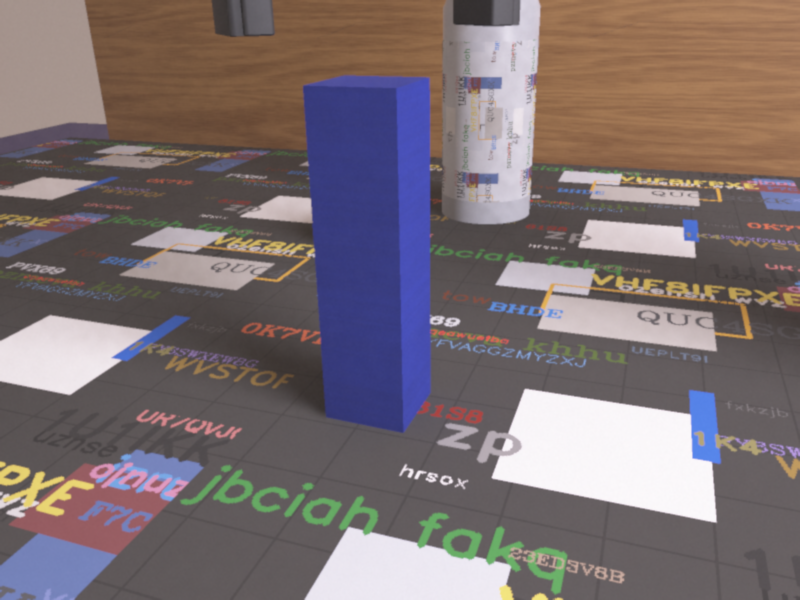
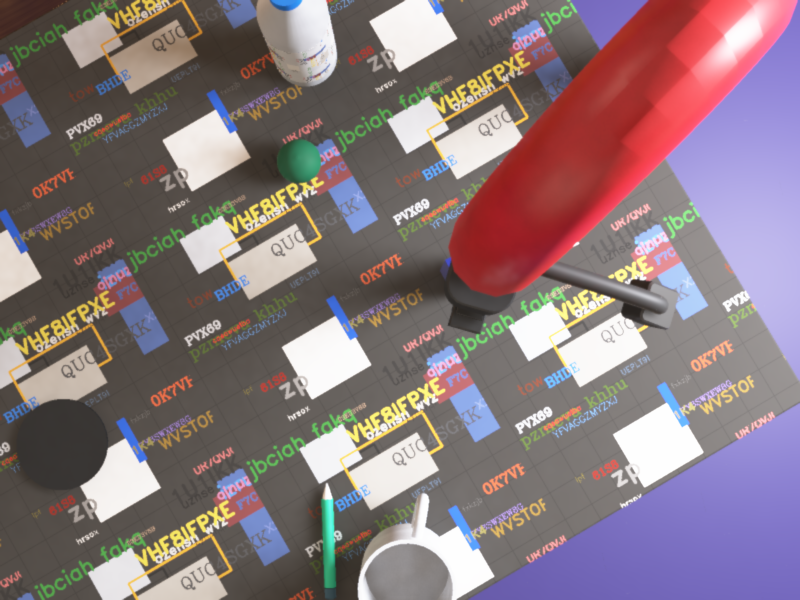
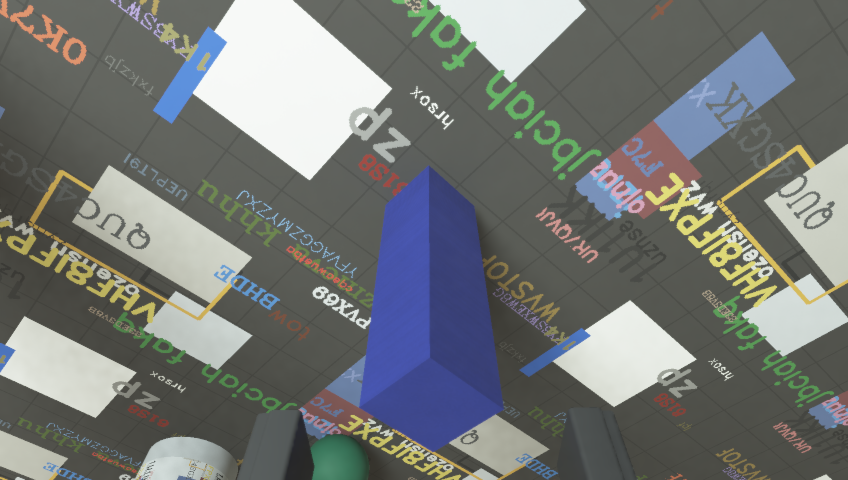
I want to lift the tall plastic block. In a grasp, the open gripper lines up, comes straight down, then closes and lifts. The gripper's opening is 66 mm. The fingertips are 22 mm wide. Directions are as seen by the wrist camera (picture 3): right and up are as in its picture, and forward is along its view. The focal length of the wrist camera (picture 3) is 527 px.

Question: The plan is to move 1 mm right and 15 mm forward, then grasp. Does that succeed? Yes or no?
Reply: No

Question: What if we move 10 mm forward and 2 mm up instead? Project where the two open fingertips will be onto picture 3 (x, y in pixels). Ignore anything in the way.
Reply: (316, 420) and (552, 418)

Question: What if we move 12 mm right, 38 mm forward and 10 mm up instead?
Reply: (368, 365) and (566, 363)

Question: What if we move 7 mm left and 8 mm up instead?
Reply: (283, 408) and (536, 406)

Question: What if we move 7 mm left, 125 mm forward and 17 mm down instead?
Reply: (350, 378) and (482, 377)

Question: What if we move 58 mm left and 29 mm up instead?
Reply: (88, 328) and (339, 325)

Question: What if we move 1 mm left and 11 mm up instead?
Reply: (304, 397) and (556, 395)
